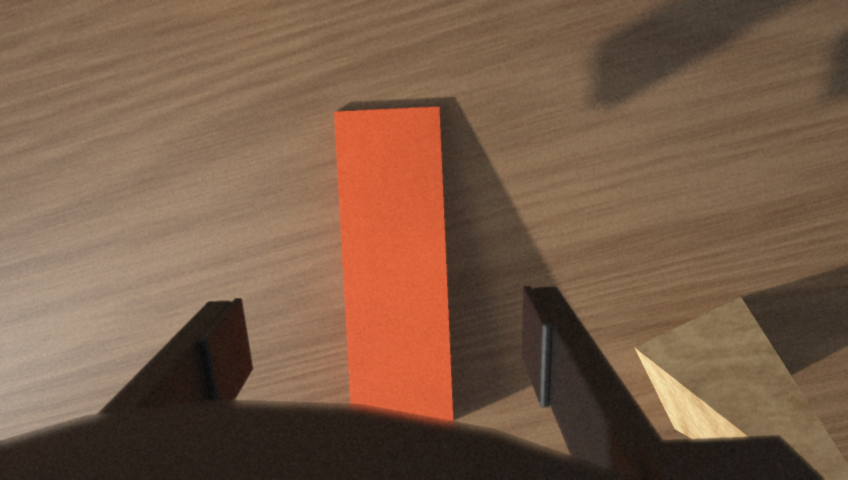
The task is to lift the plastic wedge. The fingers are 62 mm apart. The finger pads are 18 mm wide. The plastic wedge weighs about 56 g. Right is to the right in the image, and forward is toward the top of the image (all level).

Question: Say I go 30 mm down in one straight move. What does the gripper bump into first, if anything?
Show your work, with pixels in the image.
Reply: Path of the gripper's tip: (385, 328) to (392, 278)
Height above the table: 57 mm to 27 mm
Nothing is in the way.
Answer: Nothing
